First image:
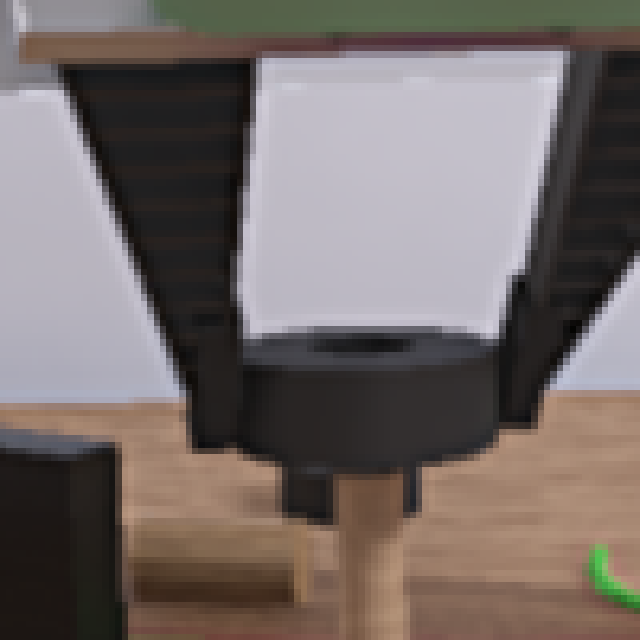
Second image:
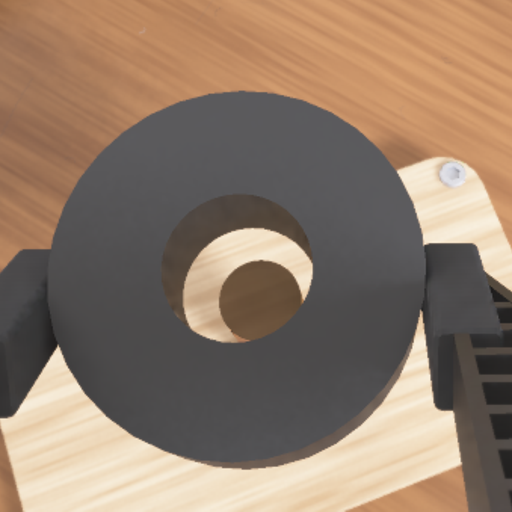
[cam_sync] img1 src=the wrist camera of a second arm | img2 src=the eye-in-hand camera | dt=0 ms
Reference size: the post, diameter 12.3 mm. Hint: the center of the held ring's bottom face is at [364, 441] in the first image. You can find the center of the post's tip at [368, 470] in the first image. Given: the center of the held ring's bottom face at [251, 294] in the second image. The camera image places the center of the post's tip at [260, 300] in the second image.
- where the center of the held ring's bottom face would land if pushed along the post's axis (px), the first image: [364, 471]
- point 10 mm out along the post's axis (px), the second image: [253, 286]
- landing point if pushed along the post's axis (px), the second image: [254, 301]
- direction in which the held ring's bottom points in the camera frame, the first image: [0.02, 0.99, 0.15]
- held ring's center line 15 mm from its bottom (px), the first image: [362, 360]
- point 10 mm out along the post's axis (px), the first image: [367, 416]
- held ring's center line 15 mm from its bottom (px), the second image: [239, 271]

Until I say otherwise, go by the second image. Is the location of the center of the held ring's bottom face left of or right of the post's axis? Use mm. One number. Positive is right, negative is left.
-0.8

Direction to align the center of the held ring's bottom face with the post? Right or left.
right
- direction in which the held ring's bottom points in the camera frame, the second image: [0.00, 0.32, 0.95]
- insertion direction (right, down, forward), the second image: [0.00, 0.32, 0.95]

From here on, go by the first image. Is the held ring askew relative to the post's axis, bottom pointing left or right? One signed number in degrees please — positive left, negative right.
0.0

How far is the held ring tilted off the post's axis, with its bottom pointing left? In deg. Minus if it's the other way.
0.0
